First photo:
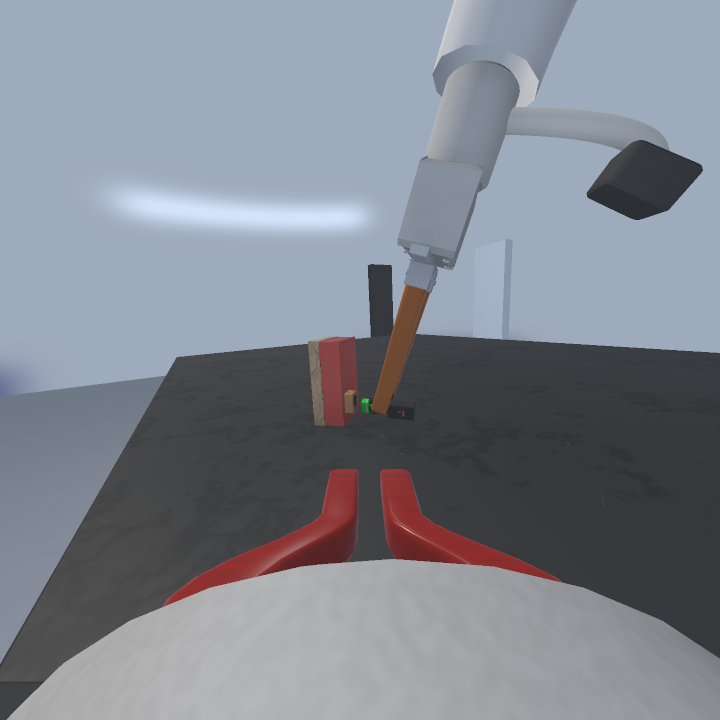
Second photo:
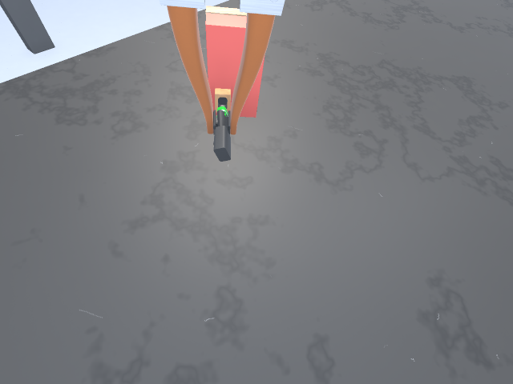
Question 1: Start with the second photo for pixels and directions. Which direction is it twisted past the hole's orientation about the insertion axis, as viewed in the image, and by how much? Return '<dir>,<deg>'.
counterclockwise,19.3
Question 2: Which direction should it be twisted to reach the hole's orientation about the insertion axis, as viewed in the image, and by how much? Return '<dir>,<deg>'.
clockwise,19.3
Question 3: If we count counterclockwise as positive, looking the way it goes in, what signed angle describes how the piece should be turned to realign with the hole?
-19.3°
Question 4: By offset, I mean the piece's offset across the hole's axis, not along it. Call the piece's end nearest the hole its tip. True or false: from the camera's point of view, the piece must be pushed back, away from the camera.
False
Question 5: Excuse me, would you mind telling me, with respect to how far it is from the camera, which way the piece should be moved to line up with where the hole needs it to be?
Nearer the camera
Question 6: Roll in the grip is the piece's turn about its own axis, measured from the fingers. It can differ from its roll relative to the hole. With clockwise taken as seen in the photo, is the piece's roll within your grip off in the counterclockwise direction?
Yes
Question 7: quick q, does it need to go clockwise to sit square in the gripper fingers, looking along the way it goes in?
yes
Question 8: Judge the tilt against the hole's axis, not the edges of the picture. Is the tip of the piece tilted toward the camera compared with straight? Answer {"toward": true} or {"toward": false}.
{"toward": true}
